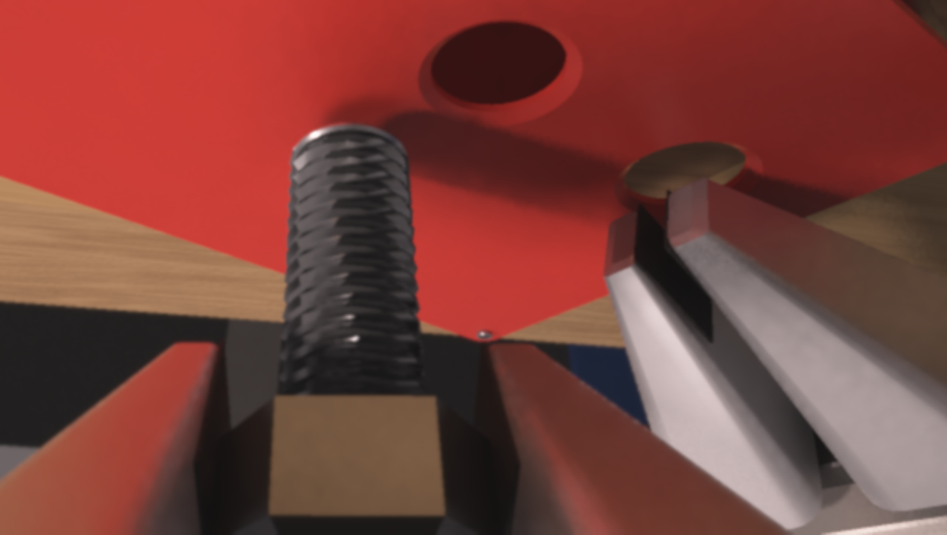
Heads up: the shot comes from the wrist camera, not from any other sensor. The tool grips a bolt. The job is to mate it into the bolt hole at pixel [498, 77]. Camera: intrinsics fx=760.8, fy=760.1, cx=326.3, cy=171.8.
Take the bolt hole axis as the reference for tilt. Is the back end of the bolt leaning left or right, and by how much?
Right, 3°
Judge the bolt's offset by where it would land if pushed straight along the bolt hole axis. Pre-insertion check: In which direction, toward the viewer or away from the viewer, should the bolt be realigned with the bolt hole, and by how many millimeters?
Toward the viewer, 11.0 mm
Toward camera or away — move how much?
11.0 mm toward the camera.
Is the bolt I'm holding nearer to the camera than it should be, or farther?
It's farther than it should be.
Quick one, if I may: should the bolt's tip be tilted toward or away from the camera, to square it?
Toward
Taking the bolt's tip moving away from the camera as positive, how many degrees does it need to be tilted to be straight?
-4°
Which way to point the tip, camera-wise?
Toward the camera.
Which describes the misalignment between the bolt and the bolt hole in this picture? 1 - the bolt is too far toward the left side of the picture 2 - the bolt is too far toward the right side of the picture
1
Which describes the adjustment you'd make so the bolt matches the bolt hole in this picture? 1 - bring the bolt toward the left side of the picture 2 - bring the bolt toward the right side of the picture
2
